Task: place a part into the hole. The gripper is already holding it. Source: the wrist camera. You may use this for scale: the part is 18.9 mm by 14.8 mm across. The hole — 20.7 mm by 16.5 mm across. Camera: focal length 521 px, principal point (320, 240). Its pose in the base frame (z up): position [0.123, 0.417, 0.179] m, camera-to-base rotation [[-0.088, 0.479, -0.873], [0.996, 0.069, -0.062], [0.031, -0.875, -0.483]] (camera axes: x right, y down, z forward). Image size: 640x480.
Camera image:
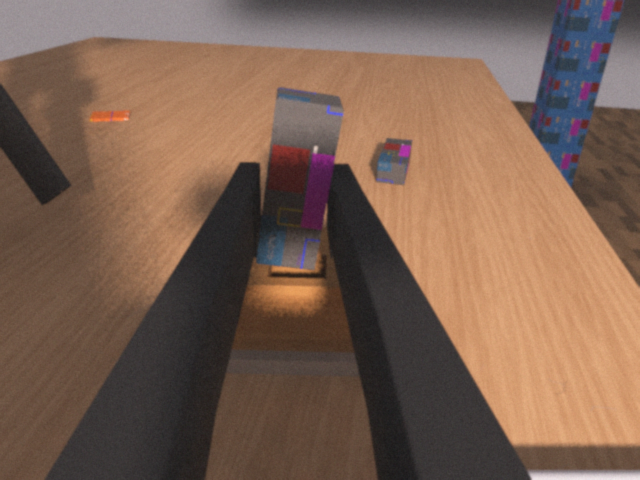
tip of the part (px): (285, 256)
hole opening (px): (297, 265)
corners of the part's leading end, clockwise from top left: (260, 243), (311, 249), (312, 270), (257, 263)
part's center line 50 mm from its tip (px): (307, 108)
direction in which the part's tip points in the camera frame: [-0.16, 0.87, 0.47]
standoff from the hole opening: 10 mm
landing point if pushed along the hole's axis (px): (285, 281)
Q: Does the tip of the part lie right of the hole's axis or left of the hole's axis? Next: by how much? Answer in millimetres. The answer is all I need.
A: left, 4 mm
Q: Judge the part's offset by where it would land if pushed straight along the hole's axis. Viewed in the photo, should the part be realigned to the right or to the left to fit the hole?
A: Right
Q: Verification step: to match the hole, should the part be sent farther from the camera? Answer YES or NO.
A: YES
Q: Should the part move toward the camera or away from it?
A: away
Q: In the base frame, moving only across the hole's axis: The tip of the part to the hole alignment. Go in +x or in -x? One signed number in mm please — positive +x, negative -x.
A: -11
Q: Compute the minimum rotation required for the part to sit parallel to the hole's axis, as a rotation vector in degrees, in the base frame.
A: [7, 1, 0]
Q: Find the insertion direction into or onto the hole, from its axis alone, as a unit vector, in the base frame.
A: [0.00, 0.00, -1.00]
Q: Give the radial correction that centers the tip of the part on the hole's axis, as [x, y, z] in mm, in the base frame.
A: [-11.1, 2.9, 0.0]
